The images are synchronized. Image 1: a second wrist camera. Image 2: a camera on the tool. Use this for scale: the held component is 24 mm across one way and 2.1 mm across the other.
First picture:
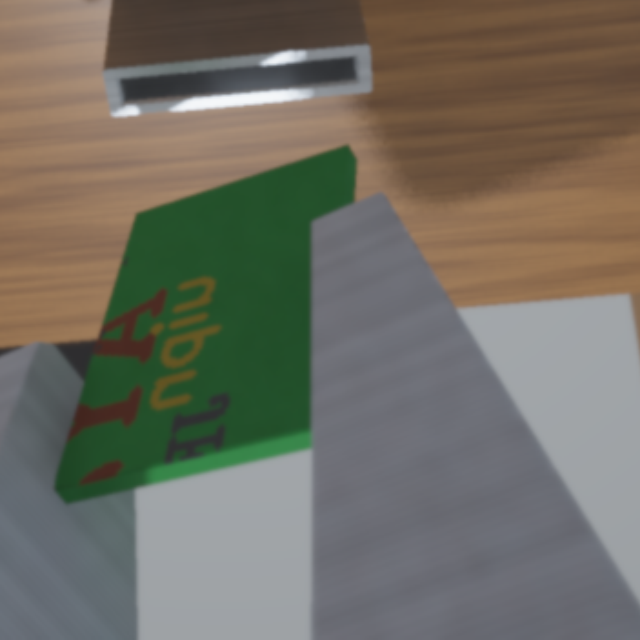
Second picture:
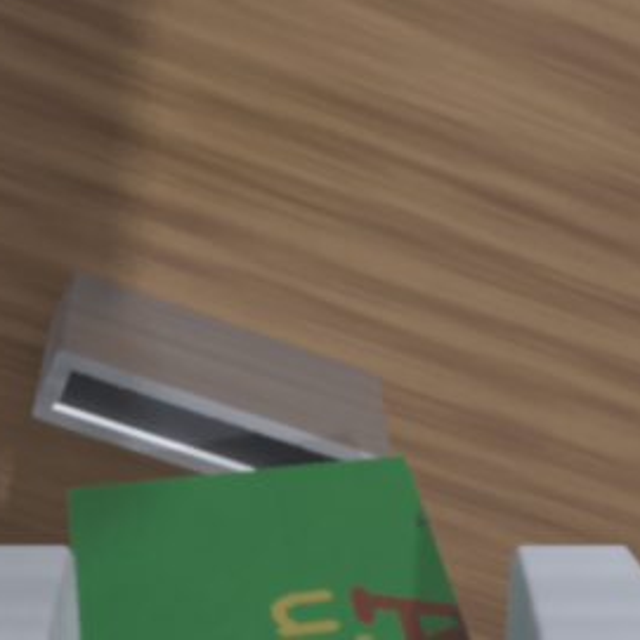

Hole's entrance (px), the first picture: (238, 81)
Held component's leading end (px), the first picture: (243, 185)
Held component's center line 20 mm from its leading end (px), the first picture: (212, 343)
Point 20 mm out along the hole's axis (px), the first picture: (244, 216)
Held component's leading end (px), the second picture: (238, 481)
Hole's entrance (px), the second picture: (214, 439)
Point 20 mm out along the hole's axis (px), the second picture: (213, 601)
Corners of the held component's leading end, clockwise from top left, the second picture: (67, 486), (403, 453), (402, 476), (68, 510)
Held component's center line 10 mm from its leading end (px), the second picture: (258, 579)
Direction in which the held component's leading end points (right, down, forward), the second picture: [-0.16, -0.42, 0.89]
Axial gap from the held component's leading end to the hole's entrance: 12 mm
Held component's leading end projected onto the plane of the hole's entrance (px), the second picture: (236, 397)
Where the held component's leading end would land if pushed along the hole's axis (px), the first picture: (240, 111)

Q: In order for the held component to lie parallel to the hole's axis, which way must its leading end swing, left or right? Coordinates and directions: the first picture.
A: Left

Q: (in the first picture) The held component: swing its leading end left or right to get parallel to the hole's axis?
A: Left

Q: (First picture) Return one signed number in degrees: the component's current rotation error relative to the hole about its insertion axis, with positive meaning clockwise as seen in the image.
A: -23

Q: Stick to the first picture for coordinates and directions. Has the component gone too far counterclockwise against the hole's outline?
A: Yes

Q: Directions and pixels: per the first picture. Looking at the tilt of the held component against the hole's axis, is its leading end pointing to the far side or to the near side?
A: Far side

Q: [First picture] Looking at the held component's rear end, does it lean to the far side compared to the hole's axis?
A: No

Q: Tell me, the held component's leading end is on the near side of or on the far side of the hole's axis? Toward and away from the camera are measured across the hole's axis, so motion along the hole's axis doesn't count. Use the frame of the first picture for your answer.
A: Far side

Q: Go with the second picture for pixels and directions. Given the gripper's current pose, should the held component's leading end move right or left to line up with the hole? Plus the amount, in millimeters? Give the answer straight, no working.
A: 2 mm left

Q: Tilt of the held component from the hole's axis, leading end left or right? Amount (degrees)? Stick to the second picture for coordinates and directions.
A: 7° left
